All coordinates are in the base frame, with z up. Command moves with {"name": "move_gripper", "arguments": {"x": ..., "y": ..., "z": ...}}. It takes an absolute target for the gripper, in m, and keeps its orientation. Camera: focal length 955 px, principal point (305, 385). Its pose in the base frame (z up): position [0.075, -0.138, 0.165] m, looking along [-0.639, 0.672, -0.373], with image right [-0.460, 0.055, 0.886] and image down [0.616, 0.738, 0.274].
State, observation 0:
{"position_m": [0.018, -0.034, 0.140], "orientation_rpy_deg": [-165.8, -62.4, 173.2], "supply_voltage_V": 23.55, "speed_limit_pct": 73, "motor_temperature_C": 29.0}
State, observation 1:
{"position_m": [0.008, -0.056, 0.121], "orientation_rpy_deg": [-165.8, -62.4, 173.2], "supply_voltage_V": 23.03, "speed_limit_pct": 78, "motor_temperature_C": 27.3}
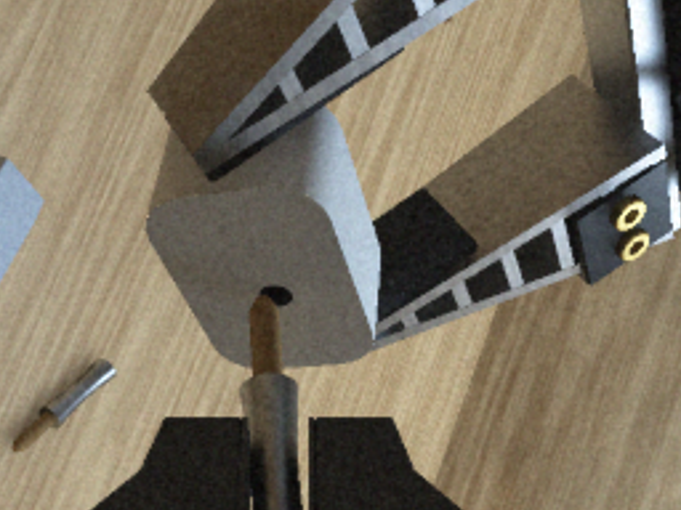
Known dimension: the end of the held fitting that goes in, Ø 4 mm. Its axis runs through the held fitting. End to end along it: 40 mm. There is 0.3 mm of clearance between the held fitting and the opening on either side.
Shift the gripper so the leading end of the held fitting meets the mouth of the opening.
{"name": "move_gripper", "arguments": {"x": 0.007, "y": -0.057, "z": 0.123}}
